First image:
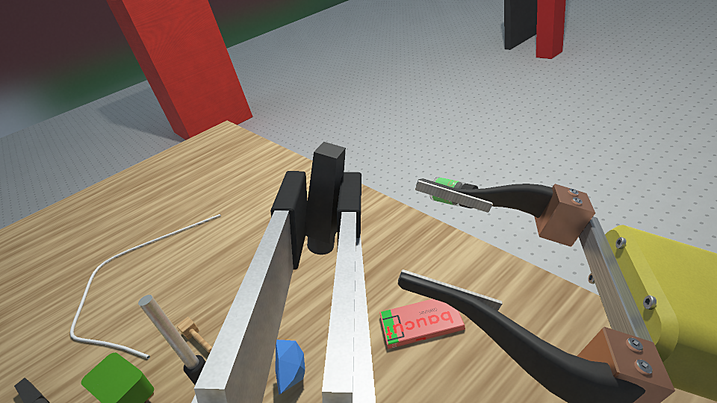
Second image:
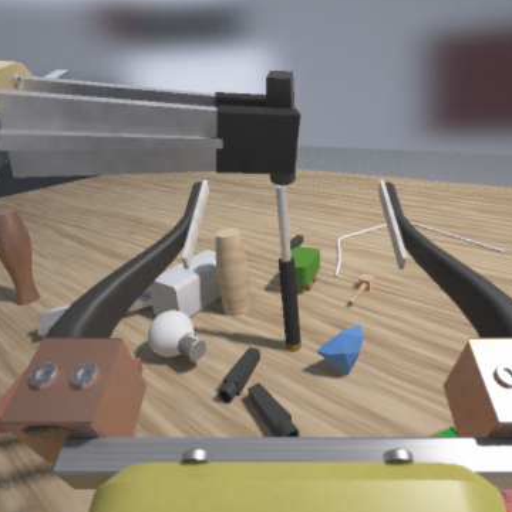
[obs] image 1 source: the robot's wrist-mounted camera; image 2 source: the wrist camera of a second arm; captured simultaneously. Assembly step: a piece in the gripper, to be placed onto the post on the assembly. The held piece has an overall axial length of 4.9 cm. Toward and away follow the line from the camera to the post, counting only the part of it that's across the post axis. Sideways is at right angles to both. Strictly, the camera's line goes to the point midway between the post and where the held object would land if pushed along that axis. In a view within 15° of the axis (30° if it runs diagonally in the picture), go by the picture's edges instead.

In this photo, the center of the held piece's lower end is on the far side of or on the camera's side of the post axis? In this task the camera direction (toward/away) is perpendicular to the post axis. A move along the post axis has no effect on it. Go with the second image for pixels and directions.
camera's side

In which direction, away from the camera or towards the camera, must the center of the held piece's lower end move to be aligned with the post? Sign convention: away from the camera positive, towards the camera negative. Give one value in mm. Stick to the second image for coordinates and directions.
110.8

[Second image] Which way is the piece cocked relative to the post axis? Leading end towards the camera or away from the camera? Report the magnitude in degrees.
19° away

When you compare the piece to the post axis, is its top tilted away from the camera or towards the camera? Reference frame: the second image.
towards

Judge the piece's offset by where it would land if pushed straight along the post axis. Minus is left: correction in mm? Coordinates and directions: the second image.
-1.8 mm

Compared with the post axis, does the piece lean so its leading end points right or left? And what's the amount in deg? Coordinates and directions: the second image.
2° left

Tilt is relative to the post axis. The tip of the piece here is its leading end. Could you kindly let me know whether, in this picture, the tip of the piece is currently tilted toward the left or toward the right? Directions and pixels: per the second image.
The tip is tilted toward the left.
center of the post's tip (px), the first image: (145, 300)
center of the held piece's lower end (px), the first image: (320, 245)
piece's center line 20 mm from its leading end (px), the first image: (324, 210)
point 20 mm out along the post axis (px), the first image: (126, 274)
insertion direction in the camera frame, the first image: [0.21, 0.80, 0.56]
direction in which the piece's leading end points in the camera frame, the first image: [-0.12, 0.80, 0.58]
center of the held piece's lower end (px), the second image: (282, 179)
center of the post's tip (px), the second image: (280, 186)
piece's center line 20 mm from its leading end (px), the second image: (281, 140)
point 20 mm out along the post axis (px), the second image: (278, 160)
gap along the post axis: 31.6 mm
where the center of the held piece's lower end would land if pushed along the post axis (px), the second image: (287, 241)
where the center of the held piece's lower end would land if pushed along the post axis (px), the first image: (337, 293)
